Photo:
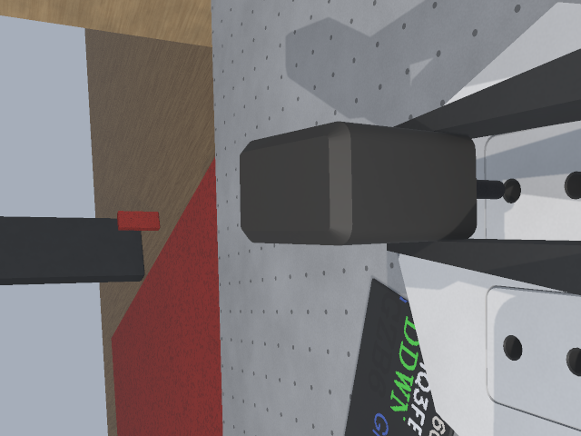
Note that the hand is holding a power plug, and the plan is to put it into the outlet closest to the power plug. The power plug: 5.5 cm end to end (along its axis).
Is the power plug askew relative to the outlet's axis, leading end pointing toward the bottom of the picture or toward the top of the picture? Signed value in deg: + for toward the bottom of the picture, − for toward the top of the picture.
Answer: -1
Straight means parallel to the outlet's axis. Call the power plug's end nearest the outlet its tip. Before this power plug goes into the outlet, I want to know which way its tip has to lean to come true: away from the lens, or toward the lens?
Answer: Toward the lens
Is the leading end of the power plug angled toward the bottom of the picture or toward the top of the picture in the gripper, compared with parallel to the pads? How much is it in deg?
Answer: 0°
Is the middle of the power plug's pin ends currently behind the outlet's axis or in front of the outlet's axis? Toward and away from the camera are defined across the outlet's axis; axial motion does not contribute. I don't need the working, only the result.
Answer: Behind
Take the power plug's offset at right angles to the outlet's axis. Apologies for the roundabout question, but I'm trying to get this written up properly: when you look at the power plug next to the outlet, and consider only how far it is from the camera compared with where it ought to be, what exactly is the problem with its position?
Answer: It's too far from the camera
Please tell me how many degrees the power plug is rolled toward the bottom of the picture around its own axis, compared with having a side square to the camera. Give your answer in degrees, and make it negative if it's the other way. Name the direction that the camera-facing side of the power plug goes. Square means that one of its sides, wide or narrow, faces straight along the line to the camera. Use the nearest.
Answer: -4
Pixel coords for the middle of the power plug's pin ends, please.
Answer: [465, 191]
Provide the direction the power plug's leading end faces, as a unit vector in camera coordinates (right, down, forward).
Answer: [0.81, -0.01, 0.58]
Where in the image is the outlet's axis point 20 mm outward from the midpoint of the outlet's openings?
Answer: [478, 184]
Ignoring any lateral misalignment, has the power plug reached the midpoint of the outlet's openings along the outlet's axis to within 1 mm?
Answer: No
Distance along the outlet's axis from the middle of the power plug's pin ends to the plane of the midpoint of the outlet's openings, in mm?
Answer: 13.0 mm
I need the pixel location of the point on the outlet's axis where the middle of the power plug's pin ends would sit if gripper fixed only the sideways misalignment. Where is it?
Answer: [501, 186]
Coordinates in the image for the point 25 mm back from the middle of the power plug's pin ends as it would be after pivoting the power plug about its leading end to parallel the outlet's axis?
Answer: [381, 187]
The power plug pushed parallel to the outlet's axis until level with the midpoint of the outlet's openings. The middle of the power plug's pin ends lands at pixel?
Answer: [504, 193]
